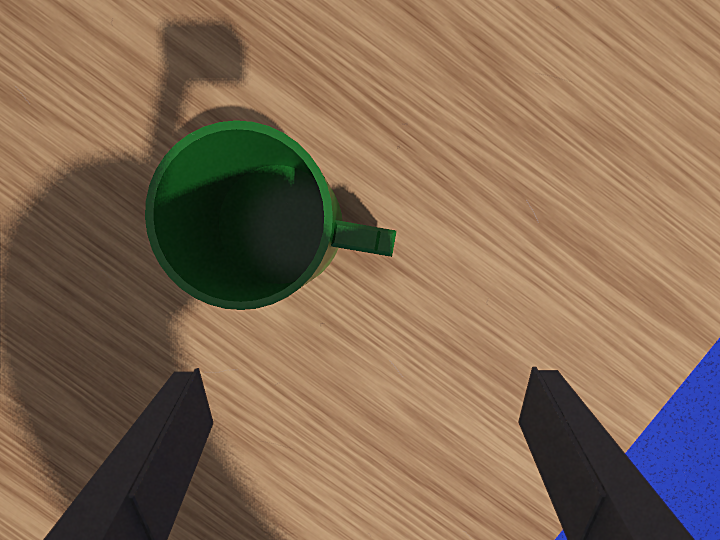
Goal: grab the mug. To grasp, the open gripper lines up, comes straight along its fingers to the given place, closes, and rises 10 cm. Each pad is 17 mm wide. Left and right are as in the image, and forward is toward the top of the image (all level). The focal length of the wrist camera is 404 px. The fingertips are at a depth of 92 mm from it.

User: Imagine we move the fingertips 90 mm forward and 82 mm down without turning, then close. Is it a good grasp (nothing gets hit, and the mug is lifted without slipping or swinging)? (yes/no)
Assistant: no

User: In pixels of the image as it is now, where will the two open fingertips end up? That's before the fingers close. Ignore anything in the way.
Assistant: [277, 109] and [451, 107]

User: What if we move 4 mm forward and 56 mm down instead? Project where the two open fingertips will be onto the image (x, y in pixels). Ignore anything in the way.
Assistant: [266, 328] and [463, 327]

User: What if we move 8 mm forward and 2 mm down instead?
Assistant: [210, 356] and [521, 355]

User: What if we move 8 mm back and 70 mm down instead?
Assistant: [275, 348] and [454, 347]

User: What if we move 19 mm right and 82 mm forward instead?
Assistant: [286, 23] and [625, 18]
